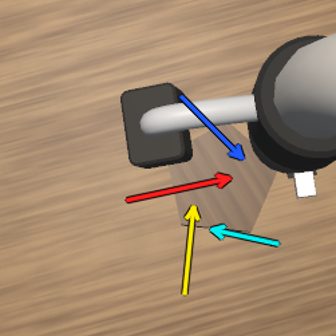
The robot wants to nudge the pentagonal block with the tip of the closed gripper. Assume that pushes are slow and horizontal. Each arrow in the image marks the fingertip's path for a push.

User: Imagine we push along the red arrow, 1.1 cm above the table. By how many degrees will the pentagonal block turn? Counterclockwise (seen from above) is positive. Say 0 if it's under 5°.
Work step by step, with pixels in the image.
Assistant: The push goes from (127, 200) to (229, 178).
In the image, it goes mostly right.
The center of mass is at (220, 180).
The push's line passes through the center of mass.
Pushing right, through the center of mass, slides it with almost no turn.
Answer: 0
